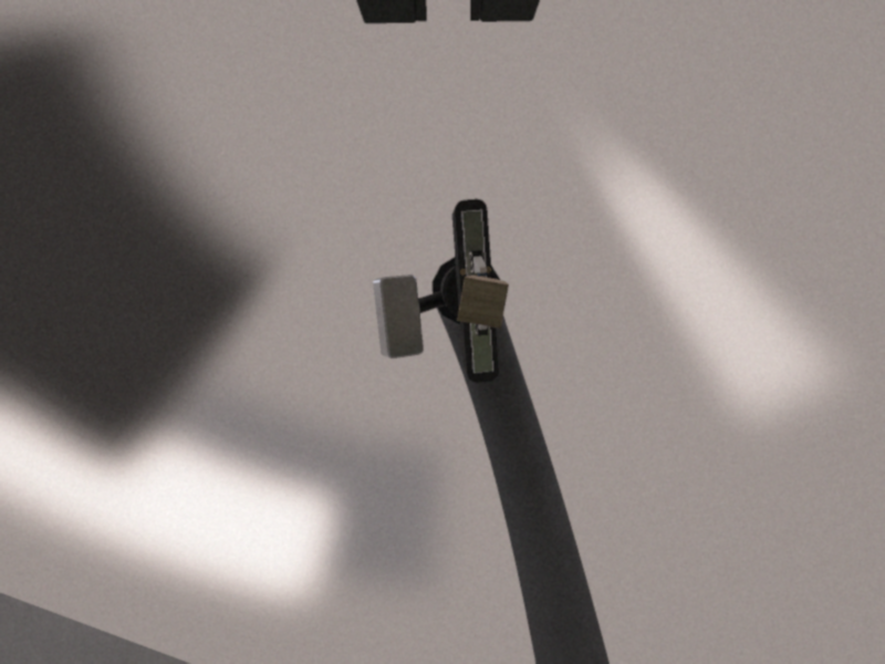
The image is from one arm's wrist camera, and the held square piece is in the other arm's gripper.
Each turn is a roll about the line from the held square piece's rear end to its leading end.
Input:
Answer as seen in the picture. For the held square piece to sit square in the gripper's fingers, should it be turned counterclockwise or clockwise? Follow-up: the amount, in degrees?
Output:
counterclockwise, 14°
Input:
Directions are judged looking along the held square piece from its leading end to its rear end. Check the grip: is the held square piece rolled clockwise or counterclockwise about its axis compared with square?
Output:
clockwise
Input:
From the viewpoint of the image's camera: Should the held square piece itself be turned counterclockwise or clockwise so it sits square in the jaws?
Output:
counterclockwise
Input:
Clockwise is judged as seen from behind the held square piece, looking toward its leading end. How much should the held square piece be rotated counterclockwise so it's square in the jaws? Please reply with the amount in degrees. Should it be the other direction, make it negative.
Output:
-14
